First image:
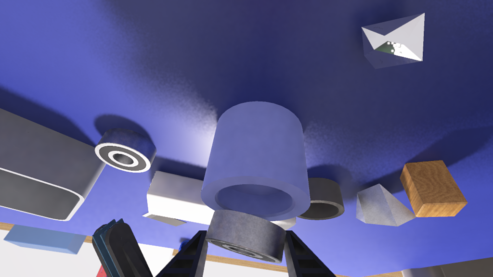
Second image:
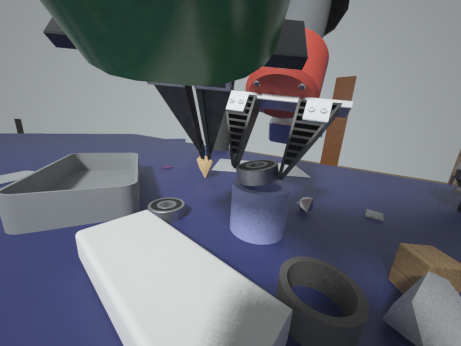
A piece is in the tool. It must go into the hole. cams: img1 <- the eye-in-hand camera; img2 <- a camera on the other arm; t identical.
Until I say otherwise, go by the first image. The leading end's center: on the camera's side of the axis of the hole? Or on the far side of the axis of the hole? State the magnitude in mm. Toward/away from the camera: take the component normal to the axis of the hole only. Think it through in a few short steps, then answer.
The first image: leading end at (249, 223), hole at (254, 203)
The second image: leading end at (257, 178), hole at (260, 184)
Let g be the gap along the axis, d the offset away from the first image's camera, and s the offset to the right in the first image
s ≈ -1.7 mm
In the first image it looks 8.7 mm out along the axis: 0.92 g + 0.38 d = 8.7
In the second image it looks 4.8 mm out along the axis: 0.95 g - 0.29 d - 0.06 s = 4.8
Solving: g = 6.9 mm, d = 6.3 mm
Answer: Far side, 6.3 mm
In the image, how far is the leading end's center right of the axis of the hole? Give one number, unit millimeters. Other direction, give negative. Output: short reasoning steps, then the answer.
Leading end at (249, 223), hole at (254, 203)
Gap along the axis ≈ 6.8 mm
Pushed straight in, it lands at (250, 208)
Its miss has a component of 3.8 px left
Scale that way ≈ 2.24 px/mm
Offset = 3.8 / 2.24 = 1.7 mm
Answer: -1.7
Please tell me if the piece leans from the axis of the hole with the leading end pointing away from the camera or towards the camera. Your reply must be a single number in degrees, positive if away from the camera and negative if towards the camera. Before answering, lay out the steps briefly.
If it were straight, the piece would be seen about 73° from end-on
It's seen about 79° from end-on
Its back end leans 79 - 73 = 6° away from the camera, so its leading end points towards the camera
Answer: -6
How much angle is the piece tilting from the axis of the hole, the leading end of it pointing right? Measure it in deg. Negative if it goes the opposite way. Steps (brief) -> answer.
Leading end at (249, 223)
10 mm back along its center line: (242, 248)
If it were straight, that would be at (247, 248)
The difference has a component of 4.3 px left
At about 2.44 px/mm, that's 4.3 / 2.44 = 1.8 mm
Its back end leans asin(1.8 / 10) = 10° that way, so its leading end points right
Answer: +10
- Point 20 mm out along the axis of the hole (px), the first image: (251, 254)
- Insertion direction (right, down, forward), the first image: [0.09, -0.76, 0.64]
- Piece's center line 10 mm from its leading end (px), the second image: (256, 166)
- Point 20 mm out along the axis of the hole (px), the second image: (263, 161)
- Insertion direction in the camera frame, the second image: [-0.06, 0.97, 0.25]
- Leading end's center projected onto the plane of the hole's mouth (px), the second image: (257, 186)
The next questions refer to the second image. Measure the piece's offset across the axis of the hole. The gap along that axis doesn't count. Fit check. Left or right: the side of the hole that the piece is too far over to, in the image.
Left
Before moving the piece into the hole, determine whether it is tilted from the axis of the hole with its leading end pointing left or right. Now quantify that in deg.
Right, 11°
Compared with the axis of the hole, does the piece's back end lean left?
Yes
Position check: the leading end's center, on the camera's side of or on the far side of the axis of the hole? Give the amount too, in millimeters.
Camera's side, 5.7 mm
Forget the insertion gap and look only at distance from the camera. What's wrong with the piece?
Too close to the camera.
